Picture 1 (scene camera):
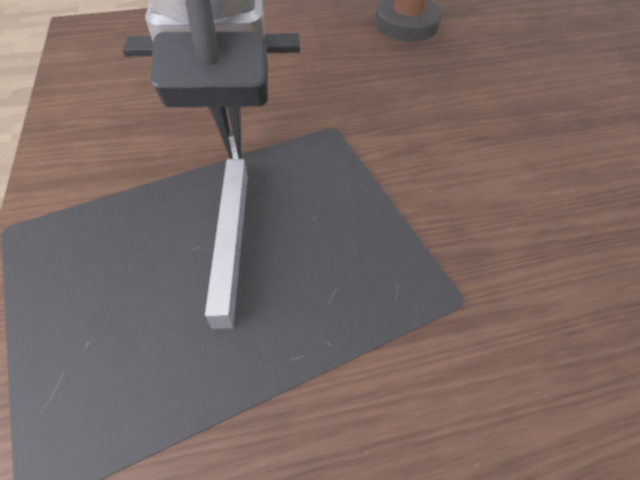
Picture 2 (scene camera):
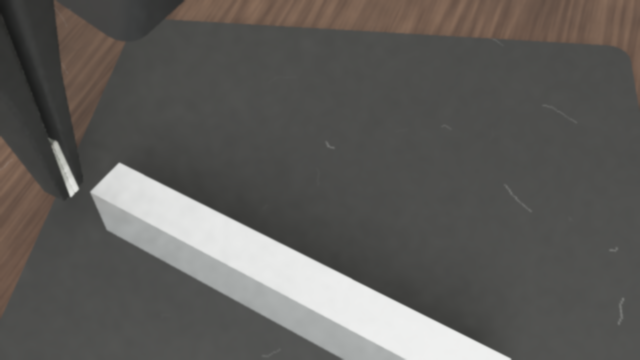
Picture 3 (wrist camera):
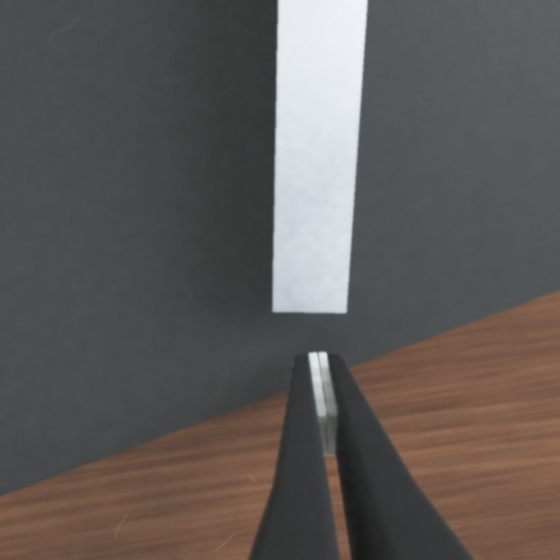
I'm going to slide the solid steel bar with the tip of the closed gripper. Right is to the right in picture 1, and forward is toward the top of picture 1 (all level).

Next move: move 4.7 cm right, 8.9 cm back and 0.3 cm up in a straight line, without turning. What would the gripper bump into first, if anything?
The solid steel bar
